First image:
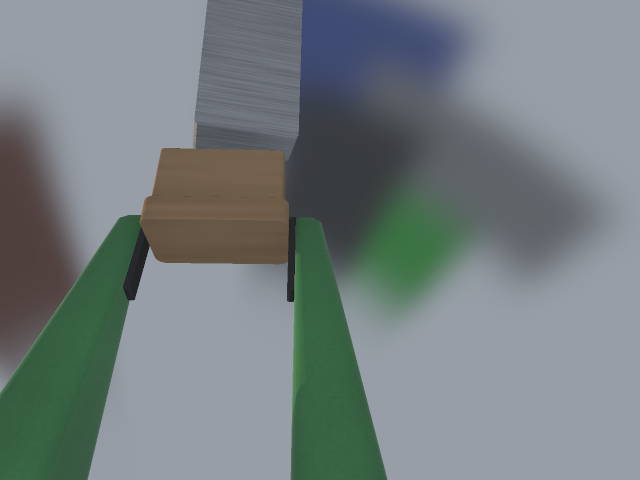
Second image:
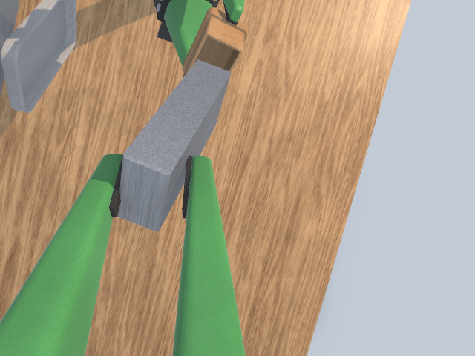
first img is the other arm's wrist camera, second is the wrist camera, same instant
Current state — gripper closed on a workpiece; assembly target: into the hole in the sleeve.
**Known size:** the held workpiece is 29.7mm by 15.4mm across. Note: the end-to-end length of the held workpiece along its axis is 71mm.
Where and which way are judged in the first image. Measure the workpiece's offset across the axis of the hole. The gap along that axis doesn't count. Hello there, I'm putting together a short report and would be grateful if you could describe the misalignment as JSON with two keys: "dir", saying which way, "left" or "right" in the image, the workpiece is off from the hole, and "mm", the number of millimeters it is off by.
{"dir": "right", "mm": 4}

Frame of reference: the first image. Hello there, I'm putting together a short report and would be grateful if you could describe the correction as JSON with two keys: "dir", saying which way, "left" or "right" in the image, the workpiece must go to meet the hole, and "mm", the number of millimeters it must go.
{"dir": "left", "mm": 4}

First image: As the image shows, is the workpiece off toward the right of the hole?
Yes

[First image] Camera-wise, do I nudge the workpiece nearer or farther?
nearer

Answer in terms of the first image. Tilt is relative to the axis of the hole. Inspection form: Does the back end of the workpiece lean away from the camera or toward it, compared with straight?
The back end leans 12° toward the camera.

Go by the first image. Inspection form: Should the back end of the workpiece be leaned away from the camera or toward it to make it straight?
The back end should be leaned 12° away from the camera.
